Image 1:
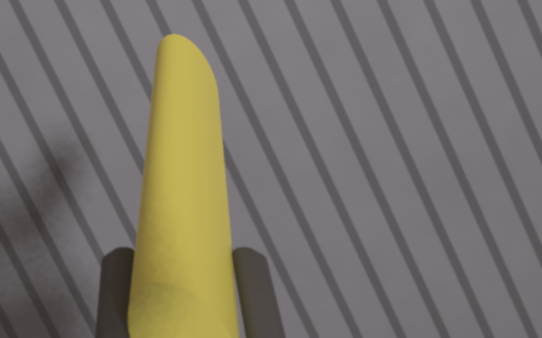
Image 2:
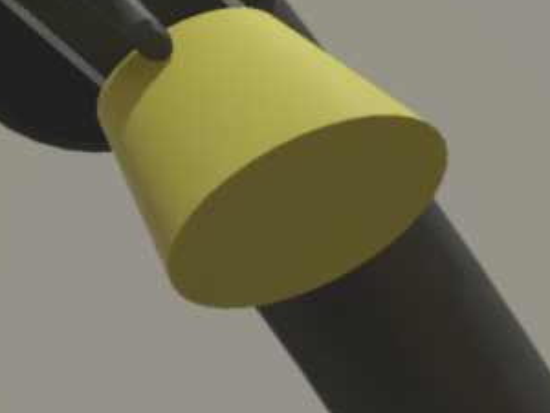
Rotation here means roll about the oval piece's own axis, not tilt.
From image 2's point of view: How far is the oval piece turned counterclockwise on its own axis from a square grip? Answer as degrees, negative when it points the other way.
-21

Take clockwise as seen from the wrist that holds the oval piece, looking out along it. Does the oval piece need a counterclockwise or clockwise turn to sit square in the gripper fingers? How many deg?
clockwise, 21°

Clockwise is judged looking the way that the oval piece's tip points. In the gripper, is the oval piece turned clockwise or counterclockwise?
counterclockwise
